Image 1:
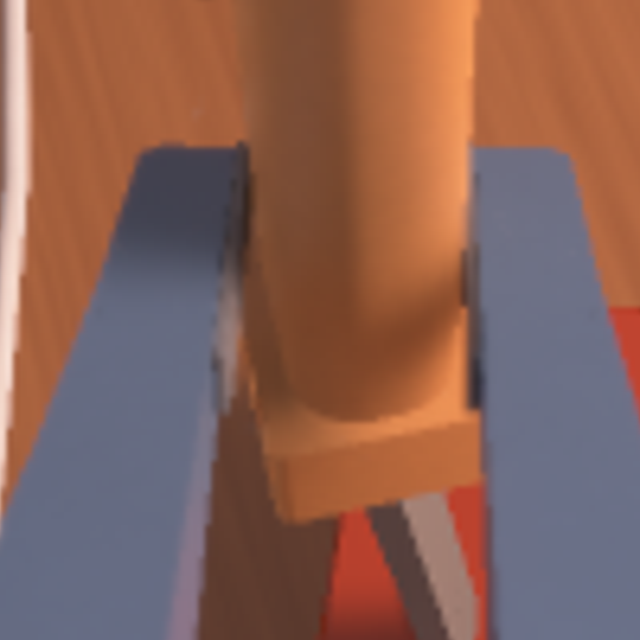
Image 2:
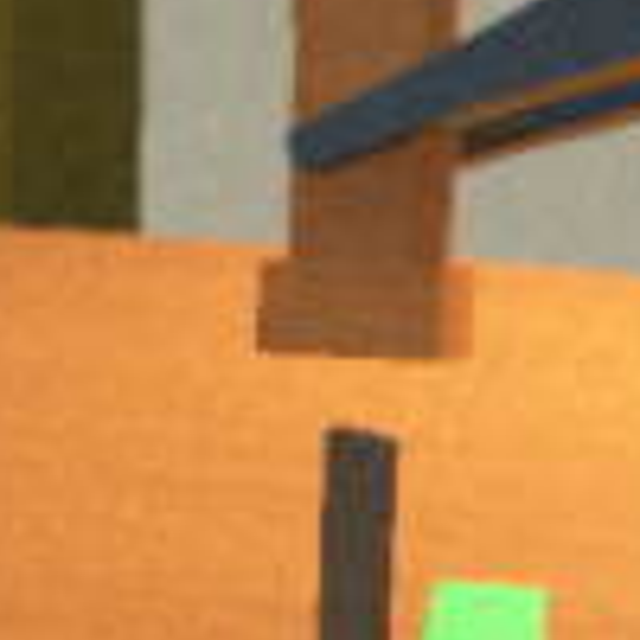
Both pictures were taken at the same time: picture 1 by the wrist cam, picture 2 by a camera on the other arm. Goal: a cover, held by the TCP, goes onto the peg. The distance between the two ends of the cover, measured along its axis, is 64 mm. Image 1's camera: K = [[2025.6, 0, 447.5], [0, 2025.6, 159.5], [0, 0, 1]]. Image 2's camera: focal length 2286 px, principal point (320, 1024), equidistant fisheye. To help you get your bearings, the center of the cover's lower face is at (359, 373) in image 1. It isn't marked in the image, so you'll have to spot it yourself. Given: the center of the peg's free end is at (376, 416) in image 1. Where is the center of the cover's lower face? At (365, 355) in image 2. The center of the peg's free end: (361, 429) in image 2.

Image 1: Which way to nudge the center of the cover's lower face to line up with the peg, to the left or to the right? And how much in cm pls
right, 0.01 cm
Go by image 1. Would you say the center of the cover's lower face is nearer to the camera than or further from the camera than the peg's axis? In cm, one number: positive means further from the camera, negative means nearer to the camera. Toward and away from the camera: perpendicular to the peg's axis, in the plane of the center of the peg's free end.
-0.01
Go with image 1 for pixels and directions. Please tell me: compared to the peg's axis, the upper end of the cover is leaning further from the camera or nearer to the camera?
further
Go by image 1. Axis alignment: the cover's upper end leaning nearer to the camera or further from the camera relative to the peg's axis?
further
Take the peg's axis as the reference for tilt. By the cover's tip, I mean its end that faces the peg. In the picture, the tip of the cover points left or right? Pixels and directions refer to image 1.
left
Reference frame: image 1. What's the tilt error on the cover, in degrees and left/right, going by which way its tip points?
8° left
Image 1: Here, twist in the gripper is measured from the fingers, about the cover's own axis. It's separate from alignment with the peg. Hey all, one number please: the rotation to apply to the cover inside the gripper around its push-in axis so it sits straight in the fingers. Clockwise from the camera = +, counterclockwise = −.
13°
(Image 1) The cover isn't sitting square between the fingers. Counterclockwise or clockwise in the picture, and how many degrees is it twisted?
Counterclockwise, 13°
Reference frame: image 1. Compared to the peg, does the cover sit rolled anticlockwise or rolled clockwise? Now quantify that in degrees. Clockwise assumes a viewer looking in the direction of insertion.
anticlockwise, 21°
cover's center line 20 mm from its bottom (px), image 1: (354, 218)
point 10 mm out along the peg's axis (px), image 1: (357, 361)
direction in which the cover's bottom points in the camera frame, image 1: [-0.02, 0.56, 0.83]
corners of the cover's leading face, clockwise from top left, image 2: (252, 352), (303, 348), (474, 358), (432, 363)
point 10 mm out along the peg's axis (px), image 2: (365, 339)
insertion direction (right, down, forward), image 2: [-0.03, 0.88, 0.47]
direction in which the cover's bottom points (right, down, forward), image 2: [-0.04, 0.94, 0.33]
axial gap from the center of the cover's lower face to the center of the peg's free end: 0.83 cm
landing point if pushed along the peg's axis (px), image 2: (362, 429)
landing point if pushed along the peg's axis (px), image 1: (375, 418)
